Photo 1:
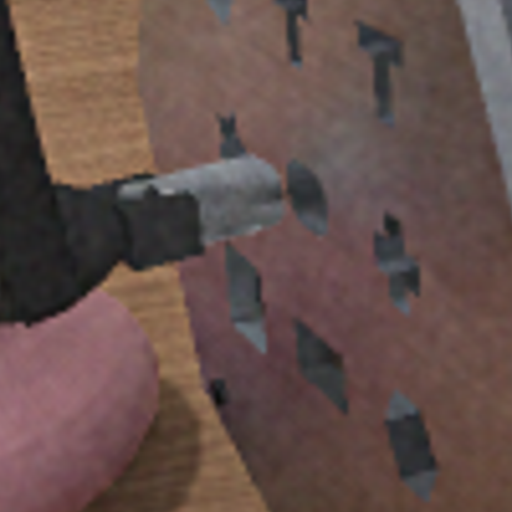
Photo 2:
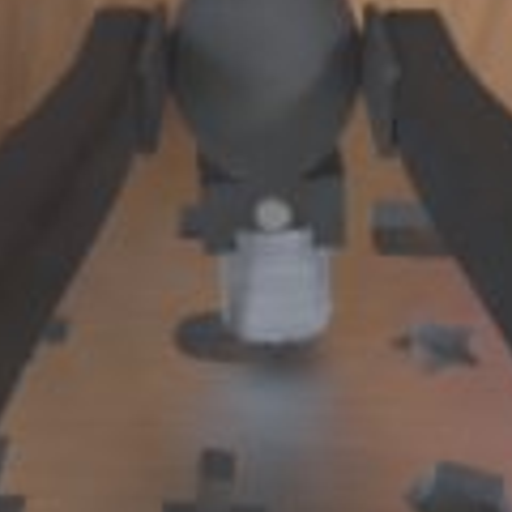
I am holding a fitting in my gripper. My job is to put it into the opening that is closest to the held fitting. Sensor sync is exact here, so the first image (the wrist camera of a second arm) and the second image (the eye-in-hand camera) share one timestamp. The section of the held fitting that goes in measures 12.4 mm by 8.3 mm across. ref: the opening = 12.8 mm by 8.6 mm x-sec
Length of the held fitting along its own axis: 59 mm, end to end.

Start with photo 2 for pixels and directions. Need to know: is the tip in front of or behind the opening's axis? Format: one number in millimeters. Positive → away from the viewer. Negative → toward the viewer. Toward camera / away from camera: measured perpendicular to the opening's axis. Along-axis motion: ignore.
0
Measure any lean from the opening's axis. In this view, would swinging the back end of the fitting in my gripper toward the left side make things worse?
Yes
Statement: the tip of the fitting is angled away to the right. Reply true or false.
true
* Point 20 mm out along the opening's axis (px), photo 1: (162, 232)
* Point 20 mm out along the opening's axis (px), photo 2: (224, 200)
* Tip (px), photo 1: (264, 189)
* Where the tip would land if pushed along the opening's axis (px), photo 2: (276, 338)
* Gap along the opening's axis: 3 mm
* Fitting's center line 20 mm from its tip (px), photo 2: (270, 178)
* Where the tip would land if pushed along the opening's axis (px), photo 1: (287, 183)
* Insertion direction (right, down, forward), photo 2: [0.04, 0.85, 0.52]
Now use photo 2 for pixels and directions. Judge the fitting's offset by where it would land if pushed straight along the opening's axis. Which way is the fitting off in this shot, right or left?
It's off to the right.
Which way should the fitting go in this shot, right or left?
It should go left.
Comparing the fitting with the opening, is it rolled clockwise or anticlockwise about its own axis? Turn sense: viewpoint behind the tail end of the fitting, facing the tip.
Anticlockwise
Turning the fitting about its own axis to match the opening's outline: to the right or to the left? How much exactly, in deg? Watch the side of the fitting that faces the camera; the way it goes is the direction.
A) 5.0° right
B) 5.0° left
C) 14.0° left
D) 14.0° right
B
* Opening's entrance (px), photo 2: (225, 336)
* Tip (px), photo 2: (276, 317)
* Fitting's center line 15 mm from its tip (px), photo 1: (160, 215)
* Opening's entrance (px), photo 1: (306, 197)
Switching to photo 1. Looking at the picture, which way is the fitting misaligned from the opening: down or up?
Up
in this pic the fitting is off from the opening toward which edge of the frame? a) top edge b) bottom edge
a
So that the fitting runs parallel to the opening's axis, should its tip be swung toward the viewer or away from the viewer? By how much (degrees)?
2.9° toward
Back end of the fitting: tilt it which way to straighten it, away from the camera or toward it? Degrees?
Away from the camera, 2.9°
